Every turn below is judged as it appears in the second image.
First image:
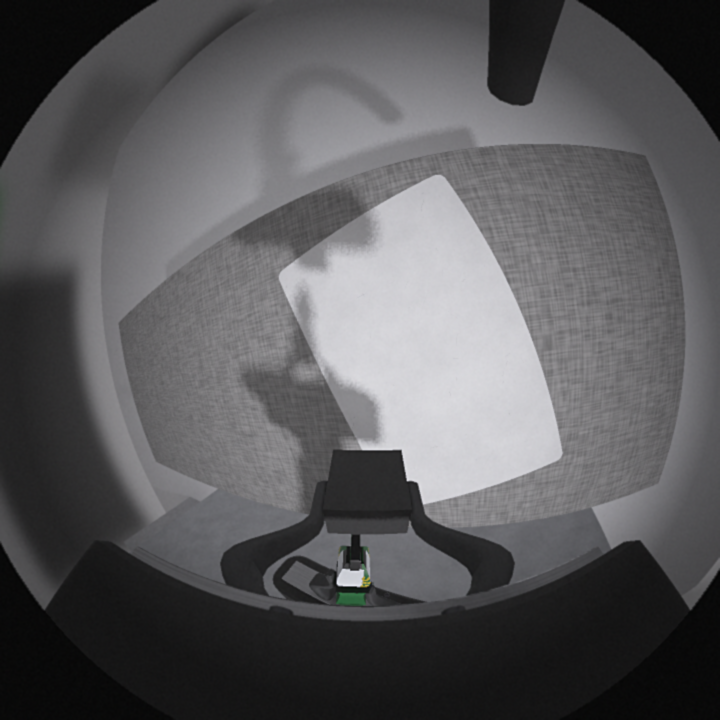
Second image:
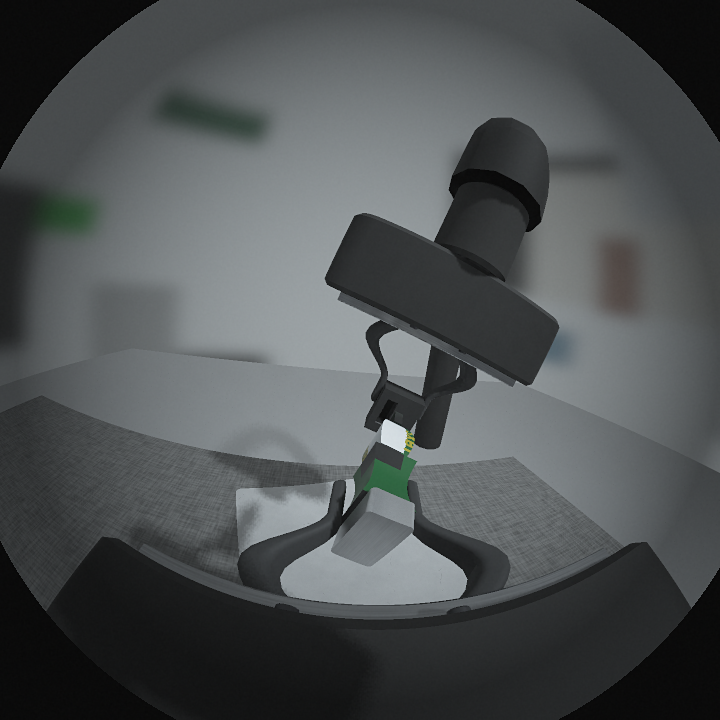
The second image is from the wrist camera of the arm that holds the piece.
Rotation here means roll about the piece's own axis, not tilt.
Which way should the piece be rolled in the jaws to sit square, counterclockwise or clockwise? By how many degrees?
Counterclockwise, 27 deg
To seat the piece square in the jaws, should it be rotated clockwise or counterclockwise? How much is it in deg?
Counterclockwise, 27 deg
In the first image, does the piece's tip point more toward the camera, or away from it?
Toward
